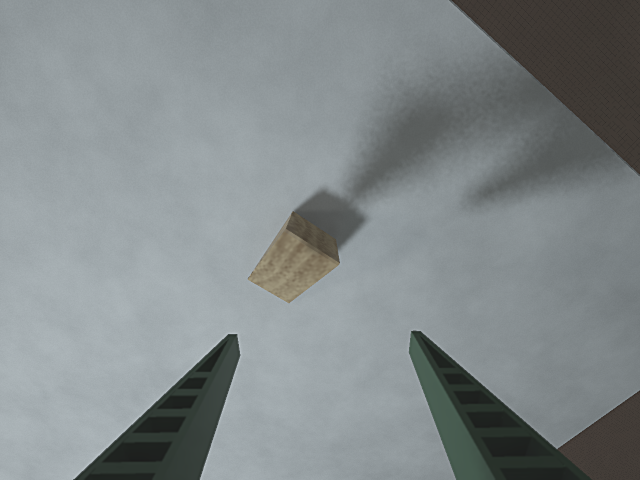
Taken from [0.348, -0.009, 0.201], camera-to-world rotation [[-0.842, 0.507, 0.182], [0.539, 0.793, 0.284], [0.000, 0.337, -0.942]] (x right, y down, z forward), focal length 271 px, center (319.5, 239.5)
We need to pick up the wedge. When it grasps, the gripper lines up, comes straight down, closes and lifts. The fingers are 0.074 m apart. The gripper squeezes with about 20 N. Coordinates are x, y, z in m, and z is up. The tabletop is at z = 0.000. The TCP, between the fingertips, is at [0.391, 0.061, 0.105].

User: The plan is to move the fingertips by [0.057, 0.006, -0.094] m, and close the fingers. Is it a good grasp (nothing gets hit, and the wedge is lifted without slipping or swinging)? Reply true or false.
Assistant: false

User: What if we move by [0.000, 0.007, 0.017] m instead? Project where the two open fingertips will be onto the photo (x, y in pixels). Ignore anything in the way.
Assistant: [238, 388] and [432, 385]

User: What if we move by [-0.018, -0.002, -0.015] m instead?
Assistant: [274, 303] and [432, 300]

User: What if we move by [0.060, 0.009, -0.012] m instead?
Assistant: [165, 391] and [306, 388]

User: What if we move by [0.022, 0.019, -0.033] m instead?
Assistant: [246, 343] and [372, 341]

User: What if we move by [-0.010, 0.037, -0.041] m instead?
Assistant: [308, 331] and [430, 328]

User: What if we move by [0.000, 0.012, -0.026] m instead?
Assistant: [267, 326] and [404, 323]

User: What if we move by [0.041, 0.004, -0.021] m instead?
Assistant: [194, 355] and [331, 353]

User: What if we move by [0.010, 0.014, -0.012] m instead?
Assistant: [246, 356] and [396, 354]
